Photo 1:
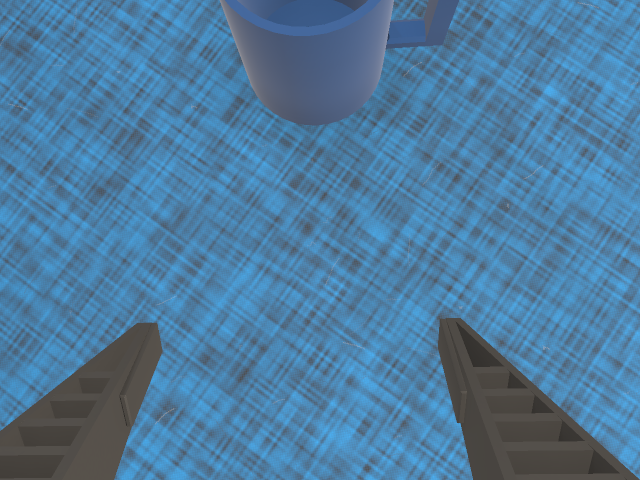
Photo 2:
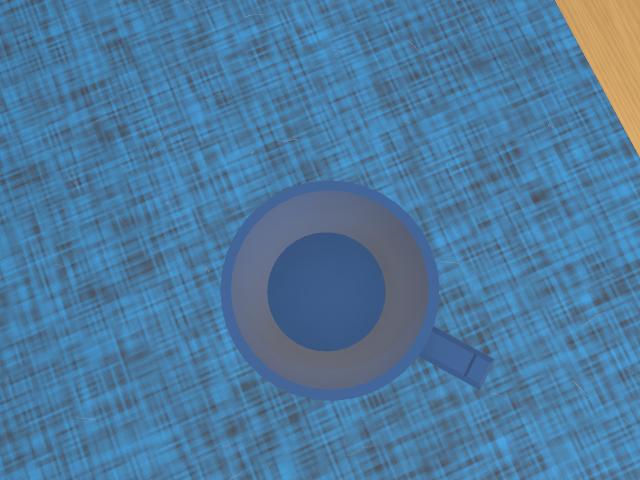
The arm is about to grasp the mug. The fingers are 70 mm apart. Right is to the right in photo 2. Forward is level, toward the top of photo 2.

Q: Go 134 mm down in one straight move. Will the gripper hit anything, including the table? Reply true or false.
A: false
